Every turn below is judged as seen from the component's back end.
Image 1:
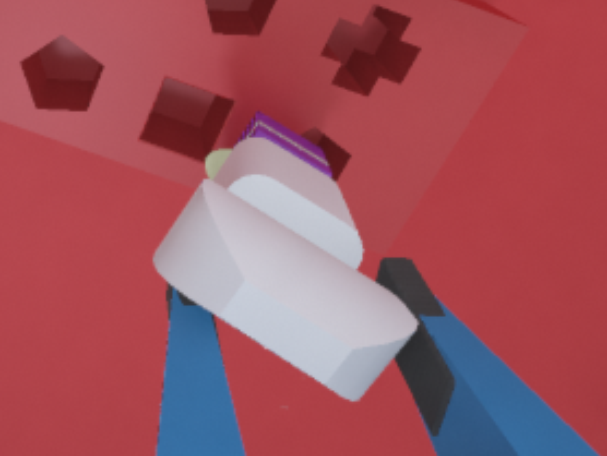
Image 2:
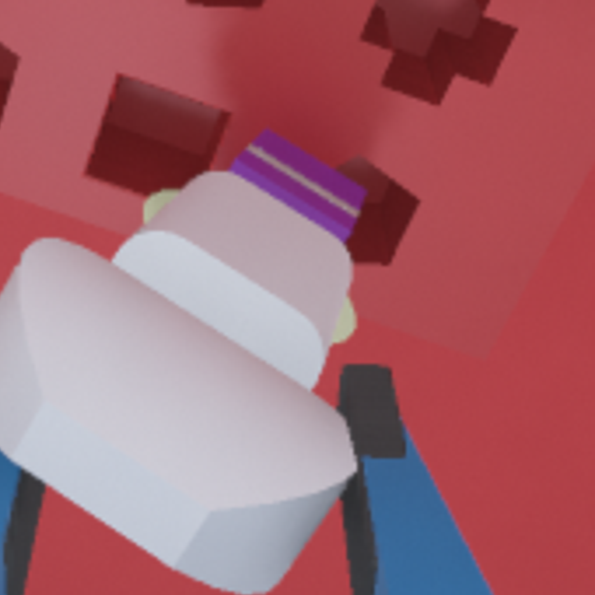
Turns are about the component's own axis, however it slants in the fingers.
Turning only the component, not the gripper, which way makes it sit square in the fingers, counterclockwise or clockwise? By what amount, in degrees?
Counterclockwise, 27.9 deg
